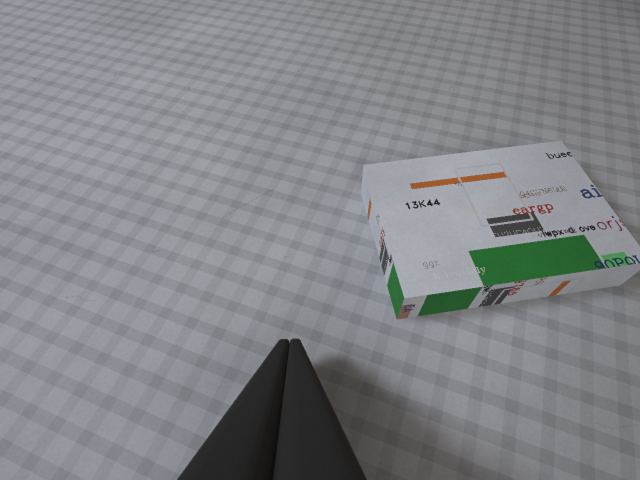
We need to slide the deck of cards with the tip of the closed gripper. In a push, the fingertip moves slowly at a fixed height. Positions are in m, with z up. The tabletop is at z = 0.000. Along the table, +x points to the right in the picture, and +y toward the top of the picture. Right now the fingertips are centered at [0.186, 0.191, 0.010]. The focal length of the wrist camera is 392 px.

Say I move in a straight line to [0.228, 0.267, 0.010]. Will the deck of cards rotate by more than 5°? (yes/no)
yes

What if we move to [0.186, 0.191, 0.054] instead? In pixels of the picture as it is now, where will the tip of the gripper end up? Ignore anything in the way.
[274, 283]
